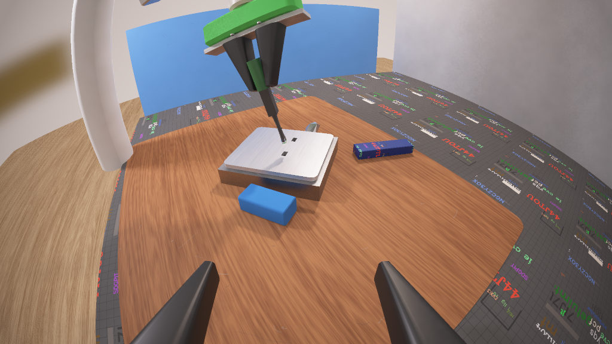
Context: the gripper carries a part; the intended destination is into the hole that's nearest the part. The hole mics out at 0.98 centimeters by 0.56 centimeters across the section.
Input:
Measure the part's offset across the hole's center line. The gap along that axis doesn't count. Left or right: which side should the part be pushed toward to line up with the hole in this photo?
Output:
left

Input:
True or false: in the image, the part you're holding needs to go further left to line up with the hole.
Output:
True

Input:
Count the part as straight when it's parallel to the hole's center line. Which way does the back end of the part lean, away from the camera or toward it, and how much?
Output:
Away from the camera, 6 degrees.

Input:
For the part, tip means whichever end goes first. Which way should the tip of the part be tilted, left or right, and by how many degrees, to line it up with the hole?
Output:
Left, 16 degrees

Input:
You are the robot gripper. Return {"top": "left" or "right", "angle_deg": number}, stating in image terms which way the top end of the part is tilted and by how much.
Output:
{"top": "left", "angle_deg": 16}

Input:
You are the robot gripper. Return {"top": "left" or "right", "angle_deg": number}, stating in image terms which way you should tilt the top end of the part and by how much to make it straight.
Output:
{"top": "right", "angle_deg": 16}
